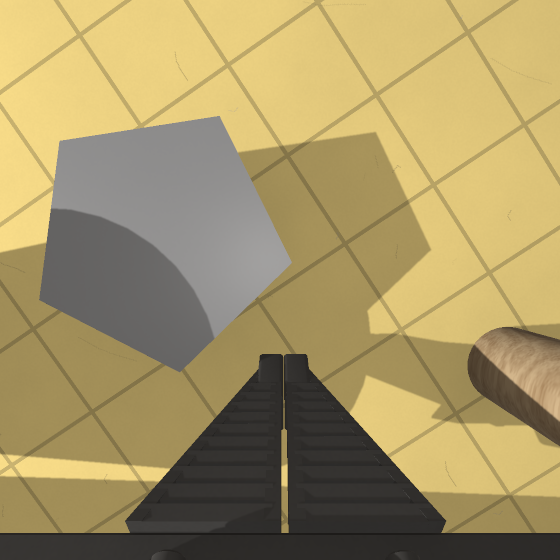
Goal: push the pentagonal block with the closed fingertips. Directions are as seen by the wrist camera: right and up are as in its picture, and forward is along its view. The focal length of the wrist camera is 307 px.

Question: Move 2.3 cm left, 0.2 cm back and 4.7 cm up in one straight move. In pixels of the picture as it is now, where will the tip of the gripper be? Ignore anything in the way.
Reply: (208, 214)

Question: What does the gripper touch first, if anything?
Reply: The pentagonal block
